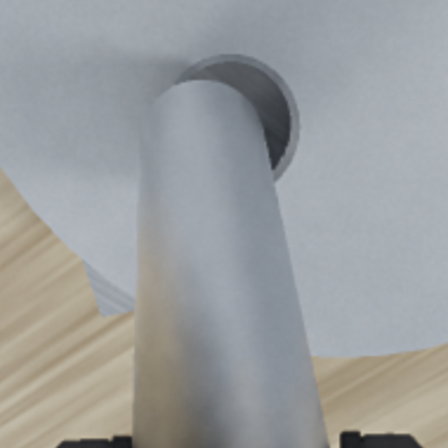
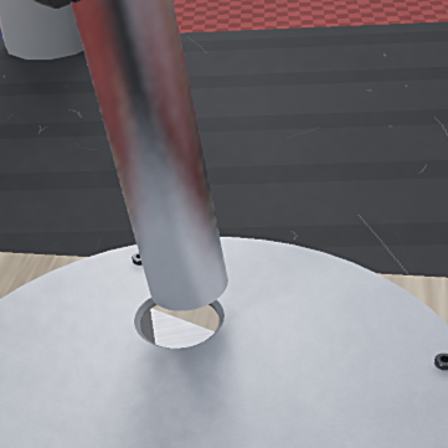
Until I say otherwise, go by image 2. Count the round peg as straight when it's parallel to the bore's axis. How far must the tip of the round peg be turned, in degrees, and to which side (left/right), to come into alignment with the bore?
6 degrees, left

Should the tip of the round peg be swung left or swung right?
It should be swung left.

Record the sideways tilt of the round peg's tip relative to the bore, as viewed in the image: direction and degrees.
Right, 6°

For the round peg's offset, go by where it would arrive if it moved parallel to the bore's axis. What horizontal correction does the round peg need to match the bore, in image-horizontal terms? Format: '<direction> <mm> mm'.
left 3.3 mm

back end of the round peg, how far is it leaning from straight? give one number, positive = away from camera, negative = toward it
+2°

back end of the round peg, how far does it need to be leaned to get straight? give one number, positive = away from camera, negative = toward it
-2°

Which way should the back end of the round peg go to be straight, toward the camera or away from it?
Toward the camera, by 2°.

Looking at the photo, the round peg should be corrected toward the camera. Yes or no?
Yes

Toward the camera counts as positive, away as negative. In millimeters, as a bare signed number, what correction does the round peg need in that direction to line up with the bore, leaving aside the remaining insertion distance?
3.0

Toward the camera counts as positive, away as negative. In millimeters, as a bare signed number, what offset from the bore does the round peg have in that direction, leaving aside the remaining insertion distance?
-3.0
